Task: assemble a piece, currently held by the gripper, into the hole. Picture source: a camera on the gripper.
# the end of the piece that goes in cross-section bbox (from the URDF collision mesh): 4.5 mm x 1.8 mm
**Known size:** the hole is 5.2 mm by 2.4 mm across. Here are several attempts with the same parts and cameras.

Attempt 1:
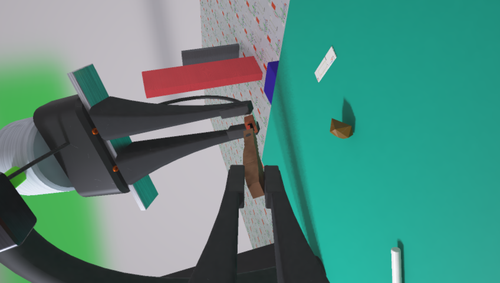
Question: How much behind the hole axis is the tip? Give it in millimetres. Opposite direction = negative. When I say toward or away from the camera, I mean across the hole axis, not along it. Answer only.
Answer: 0
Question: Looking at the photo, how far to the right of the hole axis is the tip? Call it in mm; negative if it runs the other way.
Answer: -1
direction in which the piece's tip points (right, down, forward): [-0.04, -0.44, 0.90]
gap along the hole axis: 0 mm

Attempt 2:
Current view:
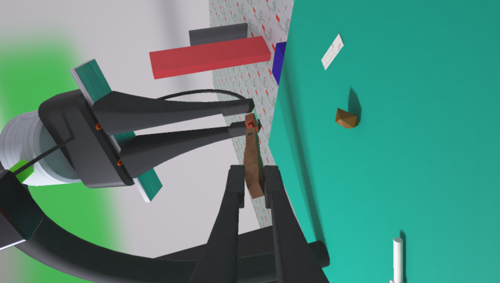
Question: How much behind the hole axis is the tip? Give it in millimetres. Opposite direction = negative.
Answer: 0
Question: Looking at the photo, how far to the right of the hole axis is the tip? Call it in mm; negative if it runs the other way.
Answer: 0
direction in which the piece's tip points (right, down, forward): [-0.01, -0.45, 0.89]
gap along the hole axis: 0 mm

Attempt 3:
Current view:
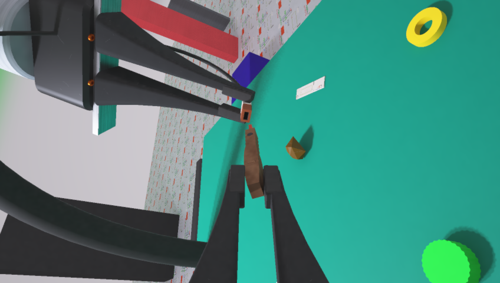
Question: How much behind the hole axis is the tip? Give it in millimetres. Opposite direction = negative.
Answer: +3
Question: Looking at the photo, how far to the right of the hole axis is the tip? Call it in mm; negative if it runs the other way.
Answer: +3
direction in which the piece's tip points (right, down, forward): [-0.02, -0.45, 0.89]
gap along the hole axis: 11 mm
